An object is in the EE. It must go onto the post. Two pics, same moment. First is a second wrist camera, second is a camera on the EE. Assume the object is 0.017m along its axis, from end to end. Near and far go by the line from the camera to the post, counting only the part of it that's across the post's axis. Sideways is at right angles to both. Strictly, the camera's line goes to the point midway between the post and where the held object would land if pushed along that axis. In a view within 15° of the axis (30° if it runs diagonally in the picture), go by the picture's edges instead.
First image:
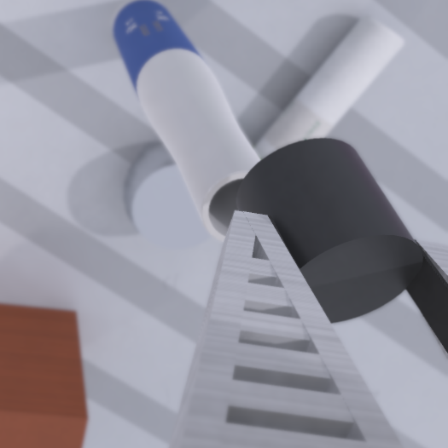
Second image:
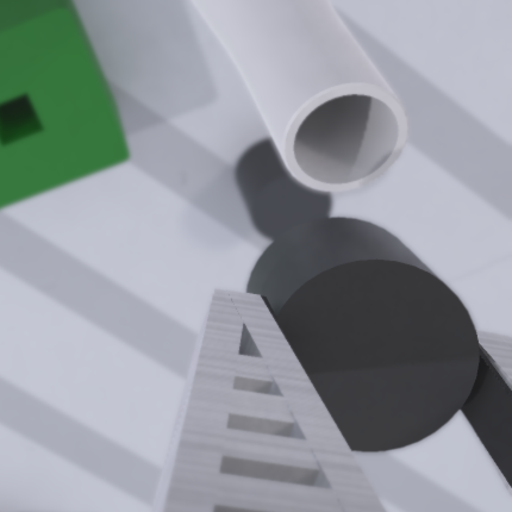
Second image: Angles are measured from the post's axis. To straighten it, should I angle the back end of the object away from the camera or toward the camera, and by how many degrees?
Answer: Away from the camera, 21.6 degrees

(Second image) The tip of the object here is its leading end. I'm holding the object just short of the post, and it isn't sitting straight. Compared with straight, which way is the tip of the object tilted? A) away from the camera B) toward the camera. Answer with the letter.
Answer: A

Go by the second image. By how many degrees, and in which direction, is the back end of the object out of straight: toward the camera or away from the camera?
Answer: 21.6°, toward the camera

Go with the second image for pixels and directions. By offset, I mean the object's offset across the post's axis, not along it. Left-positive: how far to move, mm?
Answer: -8.4 mm

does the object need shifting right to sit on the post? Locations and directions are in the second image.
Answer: yes

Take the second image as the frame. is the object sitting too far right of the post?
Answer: no

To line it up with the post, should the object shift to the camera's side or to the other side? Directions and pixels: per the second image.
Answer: the camera's side

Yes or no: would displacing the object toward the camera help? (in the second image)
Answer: Yes

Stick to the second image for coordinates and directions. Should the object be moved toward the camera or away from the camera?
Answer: toward the camera
